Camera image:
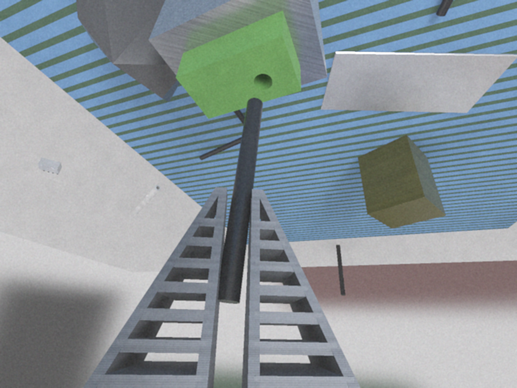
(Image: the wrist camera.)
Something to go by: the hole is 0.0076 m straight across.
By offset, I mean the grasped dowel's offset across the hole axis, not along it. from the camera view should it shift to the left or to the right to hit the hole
to the right
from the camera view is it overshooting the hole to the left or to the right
to the left
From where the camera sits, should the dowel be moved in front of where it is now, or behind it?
behind
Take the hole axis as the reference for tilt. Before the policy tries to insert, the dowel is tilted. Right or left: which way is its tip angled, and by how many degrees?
Right, 2 degrees
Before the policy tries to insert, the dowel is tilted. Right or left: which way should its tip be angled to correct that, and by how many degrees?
Left, 2 degrees
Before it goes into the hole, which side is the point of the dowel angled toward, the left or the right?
It's angled toward the right.
